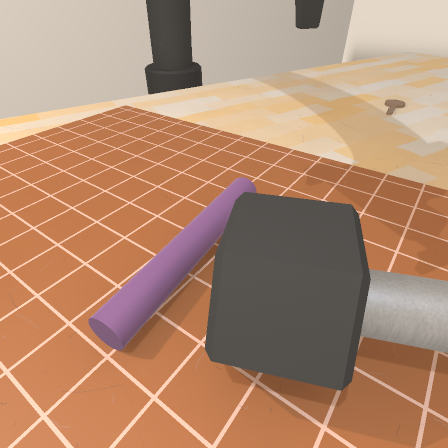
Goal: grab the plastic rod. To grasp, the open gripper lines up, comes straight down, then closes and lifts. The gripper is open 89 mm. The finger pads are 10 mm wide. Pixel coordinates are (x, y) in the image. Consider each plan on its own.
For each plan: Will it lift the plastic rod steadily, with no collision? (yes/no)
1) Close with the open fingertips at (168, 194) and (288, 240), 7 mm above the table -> yes
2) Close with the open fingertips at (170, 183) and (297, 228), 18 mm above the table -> no
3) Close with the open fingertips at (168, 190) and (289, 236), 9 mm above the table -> yes
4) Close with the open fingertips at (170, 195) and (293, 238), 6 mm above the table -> yes
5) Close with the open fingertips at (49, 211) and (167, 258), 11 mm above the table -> no
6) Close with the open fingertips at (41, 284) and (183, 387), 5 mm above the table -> no
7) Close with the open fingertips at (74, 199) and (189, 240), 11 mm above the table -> no
